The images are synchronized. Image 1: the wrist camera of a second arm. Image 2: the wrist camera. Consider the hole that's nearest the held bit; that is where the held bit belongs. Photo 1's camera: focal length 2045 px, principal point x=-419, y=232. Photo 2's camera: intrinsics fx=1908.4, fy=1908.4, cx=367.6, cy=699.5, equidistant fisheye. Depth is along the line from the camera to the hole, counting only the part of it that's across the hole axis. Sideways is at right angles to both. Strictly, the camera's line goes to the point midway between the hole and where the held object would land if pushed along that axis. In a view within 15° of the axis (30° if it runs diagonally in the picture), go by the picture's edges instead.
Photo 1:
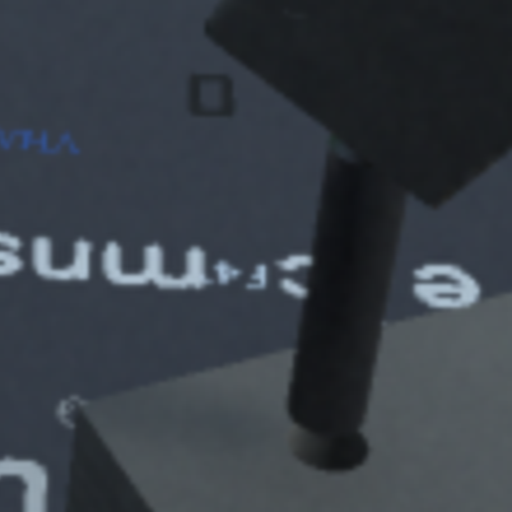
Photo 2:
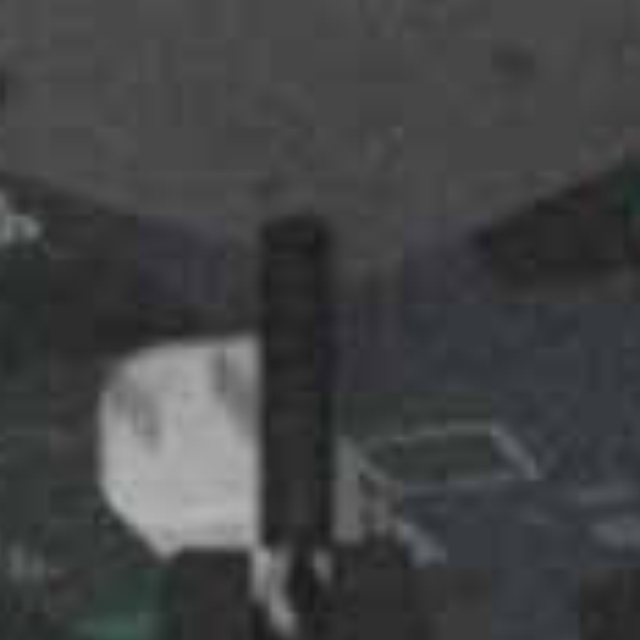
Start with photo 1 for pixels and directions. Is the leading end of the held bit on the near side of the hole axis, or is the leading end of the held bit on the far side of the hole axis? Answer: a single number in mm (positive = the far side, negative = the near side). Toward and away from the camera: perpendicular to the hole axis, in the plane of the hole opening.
+0.1

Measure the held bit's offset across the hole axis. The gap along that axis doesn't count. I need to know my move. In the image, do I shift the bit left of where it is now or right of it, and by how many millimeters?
Right of it, 0.7 mm

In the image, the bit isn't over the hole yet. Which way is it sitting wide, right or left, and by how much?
Left, 0.7 mm

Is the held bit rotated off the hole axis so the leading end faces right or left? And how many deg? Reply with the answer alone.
1 deg right
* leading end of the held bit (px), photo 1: x=324, y=416
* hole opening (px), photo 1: x=327, y=444
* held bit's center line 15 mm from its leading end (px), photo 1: x=348, y=283
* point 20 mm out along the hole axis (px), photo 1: x=364, y=271
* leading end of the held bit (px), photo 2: x=295, y=225
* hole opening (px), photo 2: x=294, y=190
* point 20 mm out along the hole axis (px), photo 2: x=299, y=399
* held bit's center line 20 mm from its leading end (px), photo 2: x=296, y=438
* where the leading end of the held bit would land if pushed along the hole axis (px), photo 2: x=295, y=194
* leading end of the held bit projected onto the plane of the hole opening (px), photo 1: x=319, y=441
